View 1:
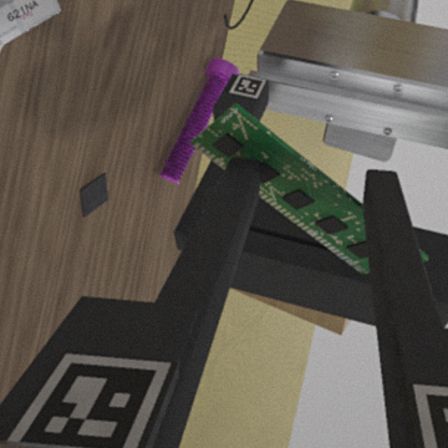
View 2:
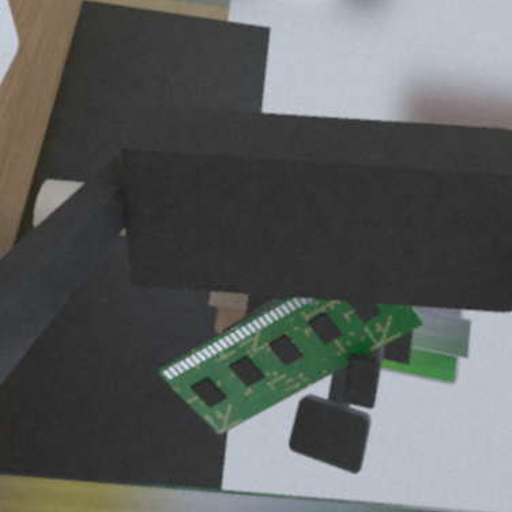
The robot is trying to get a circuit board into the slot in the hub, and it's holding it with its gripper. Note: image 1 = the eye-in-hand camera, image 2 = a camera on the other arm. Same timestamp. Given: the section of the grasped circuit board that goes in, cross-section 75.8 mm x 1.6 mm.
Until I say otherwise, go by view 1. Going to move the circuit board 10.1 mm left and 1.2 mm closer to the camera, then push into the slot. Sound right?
Not yet. That move goes the wrong way. Tilt the circuit board's back end 31° left and 14° farther from the camera, pivoting on its leading end. Roll it 9° counterclockwise, as seen from its back end. Move the circuit board 10.1 mm right and 1.2 mm closer to the camera. Then push it straight in.

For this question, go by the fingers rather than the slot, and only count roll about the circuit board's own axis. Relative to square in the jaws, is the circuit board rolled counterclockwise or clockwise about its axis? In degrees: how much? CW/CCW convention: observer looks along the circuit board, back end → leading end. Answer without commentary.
Clockwise, 21°
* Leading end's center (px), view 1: (280, 209)
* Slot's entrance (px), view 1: (307, 242)
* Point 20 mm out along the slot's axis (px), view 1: (309, 216)
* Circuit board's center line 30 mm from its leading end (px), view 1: (331, 188)
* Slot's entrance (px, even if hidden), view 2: (299, 256)
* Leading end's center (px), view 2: (264, 311)
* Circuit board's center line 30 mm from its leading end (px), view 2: (315, 373)
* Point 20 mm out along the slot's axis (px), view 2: (297, 312)
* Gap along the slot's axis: 21.9 mm
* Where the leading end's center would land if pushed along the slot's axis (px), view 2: (265, 250)
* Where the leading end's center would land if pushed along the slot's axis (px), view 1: (280, 239)
